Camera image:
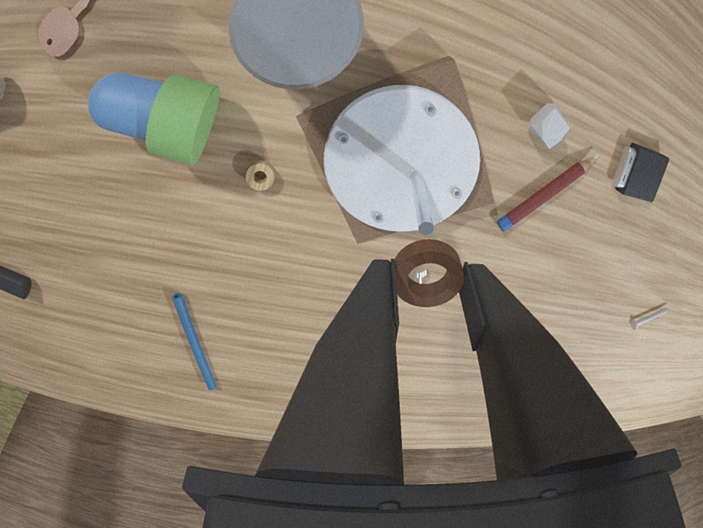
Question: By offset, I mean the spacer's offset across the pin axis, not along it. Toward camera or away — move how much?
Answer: 1.4 mm away from the camera.

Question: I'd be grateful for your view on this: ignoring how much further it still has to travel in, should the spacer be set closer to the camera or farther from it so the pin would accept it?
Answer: farther

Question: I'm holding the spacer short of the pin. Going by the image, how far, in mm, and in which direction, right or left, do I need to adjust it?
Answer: 2.3 mm, right

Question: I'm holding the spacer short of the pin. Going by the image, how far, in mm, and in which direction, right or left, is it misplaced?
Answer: 2.3 mm, left
